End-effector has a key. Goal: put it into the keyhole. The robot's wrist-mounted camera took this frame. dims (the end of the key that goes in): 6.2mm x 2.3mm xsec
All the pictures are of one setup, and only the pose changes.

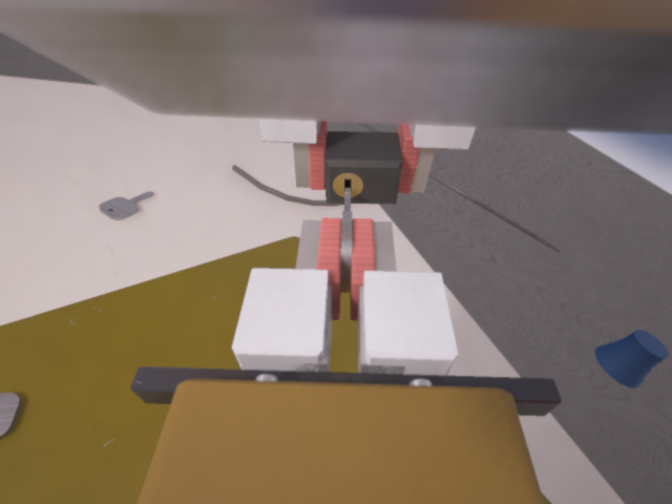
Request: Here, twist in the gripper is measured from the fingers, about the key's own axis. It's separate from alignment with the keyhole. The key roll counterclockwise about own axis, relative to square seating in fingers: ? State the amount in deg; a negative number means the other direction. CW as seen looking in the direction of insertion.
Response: 0
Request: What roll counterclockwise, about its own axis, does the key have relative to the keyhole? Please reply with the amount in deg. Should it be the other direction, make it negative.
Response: 0
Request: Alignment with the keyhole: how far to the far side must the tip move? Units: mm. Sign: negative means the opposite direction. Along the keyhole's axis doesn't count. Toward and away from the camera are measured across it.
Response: 0.0
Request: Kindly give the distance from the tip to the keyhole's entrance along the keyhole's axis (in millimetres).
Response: 2.6

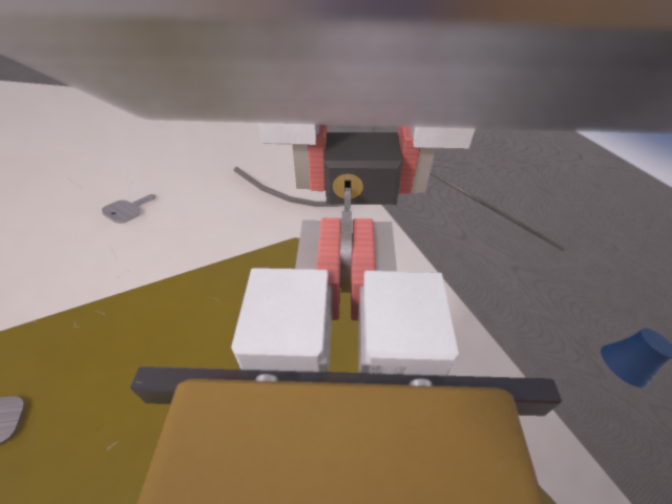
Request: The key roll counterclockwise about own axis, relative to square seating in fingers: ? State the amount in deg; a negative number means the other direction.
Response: 1
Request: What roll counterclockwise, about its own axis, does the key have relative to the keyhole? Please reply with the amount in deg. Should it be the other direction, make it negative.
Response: 0
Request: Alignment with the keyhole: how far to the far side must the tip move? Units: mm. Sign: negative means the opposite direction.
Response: -0.2
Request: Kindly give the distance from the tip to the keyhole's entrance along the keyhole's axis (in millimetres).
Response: 1.7

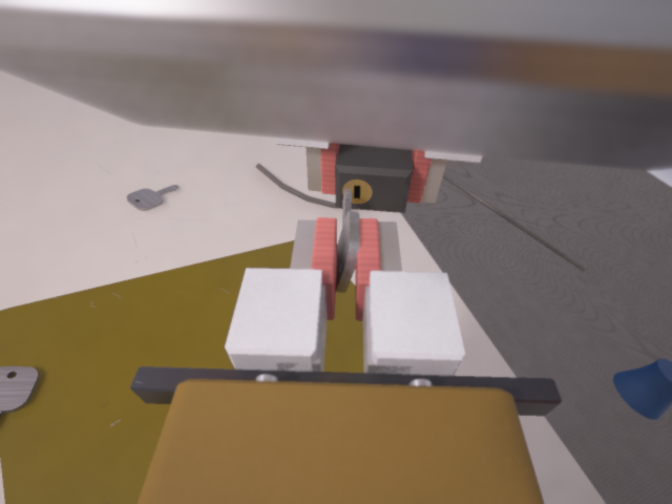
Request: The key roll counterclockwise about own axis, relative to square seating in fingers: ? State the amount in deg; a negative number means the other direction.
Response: -12
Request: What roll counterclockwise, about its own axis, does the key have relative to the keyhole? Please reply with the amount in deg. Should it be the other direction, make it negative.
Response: -12
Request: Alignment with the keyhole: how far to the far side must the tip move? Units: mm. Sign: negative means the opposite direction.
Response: 2.2
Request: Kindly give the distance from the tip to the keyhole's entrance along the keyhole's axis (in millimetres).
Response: 2.3

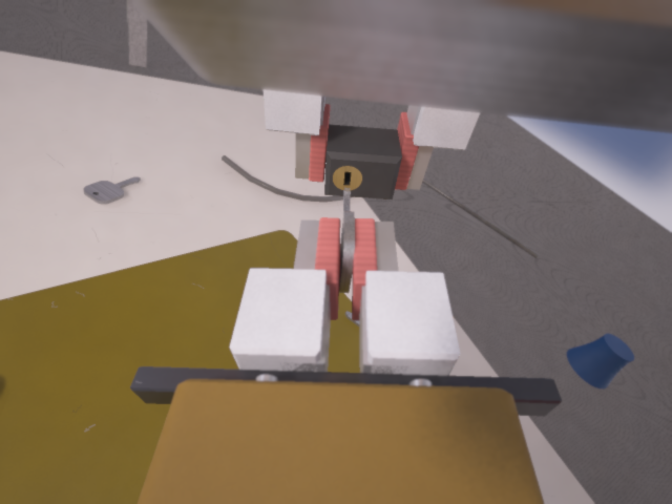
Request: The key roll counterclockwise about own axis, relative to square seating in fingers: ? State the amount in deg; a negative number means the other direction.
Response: -4
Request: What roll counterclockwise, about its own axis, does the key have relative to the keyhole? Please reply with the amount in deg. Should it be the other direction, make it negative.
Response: 0
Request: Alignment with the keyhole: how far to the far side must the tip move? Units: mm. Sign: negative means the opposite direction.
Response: -0.1
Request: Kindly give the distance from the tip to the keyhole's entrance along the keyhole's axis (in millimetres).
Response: 7.3

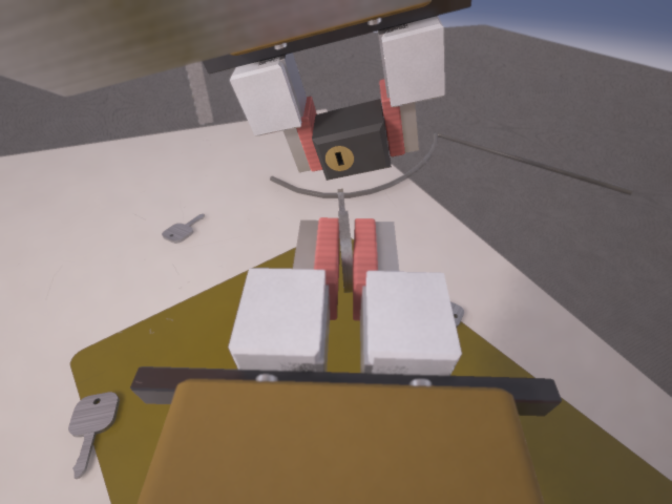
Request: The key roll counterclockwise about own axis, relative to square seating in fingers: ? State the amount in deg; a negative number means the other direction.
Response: 3
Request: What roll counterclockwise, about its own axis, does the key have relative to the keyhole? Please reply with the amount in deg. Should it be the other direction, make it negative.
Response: -12
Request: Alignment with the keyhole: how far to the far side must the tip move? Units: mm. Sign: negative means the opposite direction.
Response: -2.7
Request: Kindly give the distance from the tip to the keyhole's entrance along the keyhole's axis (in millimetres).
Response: 18.6

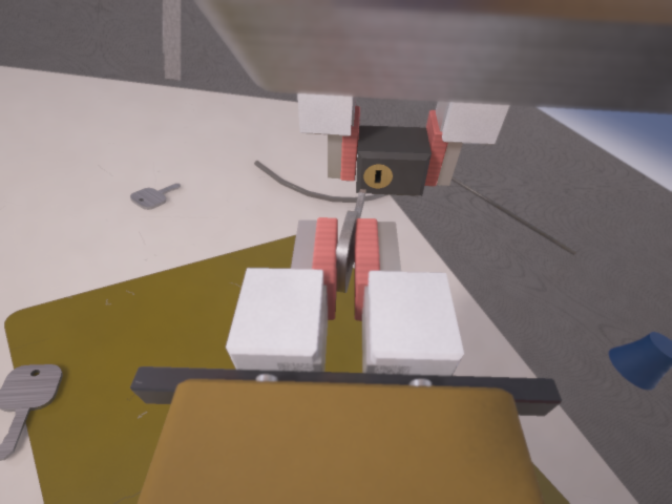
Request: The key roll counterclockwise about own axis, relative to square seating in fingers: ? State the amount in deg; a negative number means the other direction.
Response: 0
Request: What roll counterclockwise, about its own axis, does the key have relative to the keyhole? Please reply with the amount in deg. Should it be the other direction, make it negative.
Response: 0
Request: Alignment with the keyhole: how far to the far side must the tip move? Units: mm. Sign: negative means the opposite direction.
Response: 2.5
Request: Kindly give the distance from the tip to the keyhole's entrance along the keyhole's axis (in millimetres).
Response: 13.5

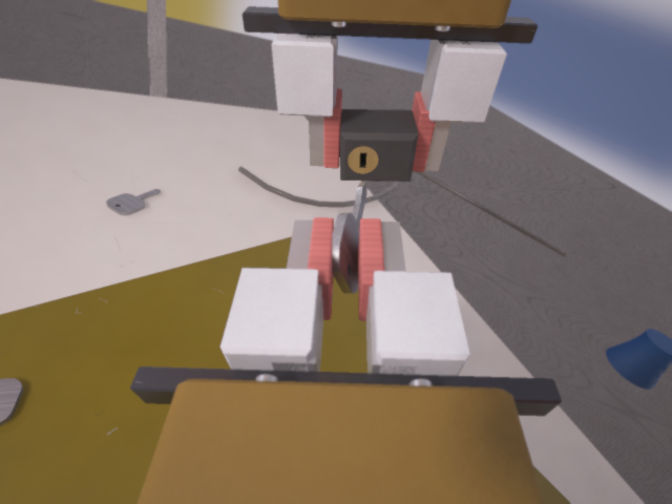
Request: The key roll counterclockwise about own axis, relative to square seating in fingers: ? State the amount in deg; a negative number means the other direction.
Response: 17
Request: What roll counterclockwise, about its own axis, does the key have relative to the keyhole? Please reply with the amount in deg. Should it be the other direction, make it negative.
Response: 16
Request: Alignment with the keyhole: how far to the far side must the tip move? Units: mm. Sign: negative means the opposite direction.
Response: -4.3
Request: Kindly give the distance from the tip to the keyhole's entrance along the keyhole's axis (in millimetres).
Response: 10.2
